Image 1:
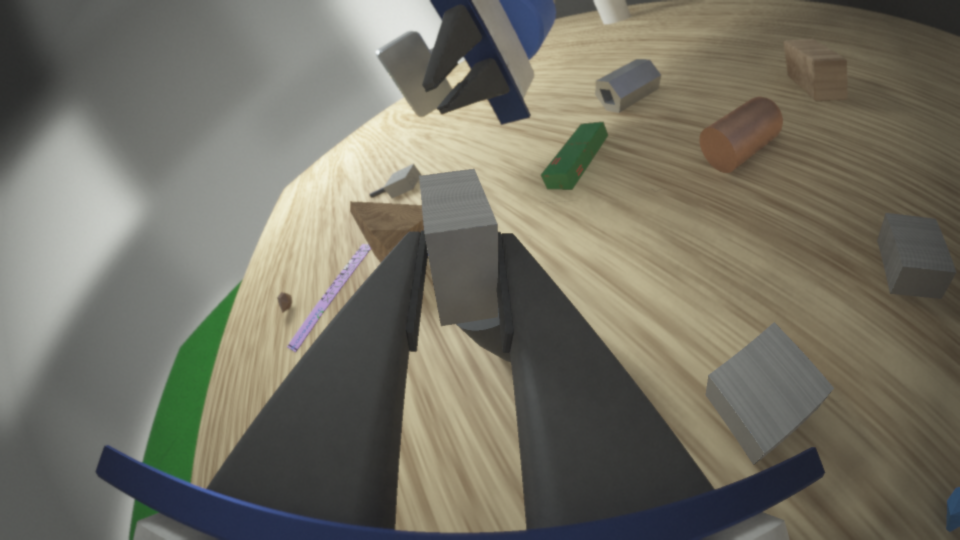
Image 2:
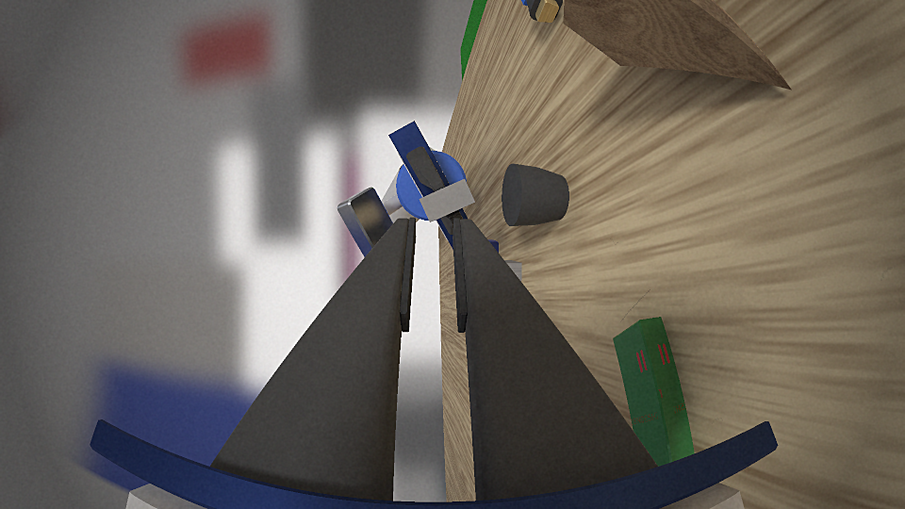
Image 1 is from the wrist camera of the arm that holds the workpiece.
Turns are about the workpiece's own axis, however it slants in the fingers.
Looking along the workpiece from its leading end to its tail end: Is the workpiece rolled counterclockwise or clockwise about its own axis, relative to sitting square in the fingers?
Clockwise
